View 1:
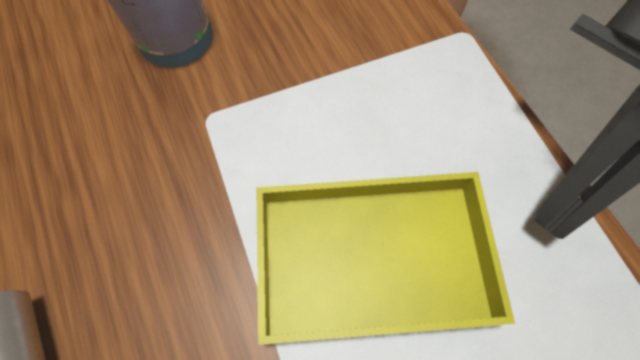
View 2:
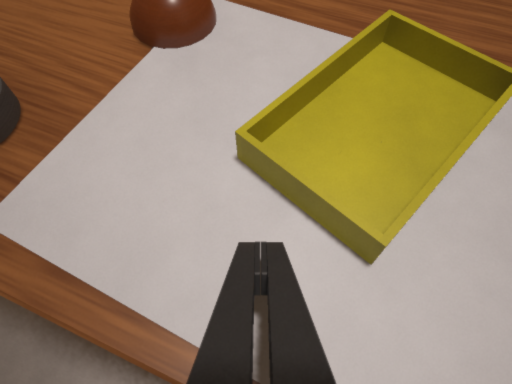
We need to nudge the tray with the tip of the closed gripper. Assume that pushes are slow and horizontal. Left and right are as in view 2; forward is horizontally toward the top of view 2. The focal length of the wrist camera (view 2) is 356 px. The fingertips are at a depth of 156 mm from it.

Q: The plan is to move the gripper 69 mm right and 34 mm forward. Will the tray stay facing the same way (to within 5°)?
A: No
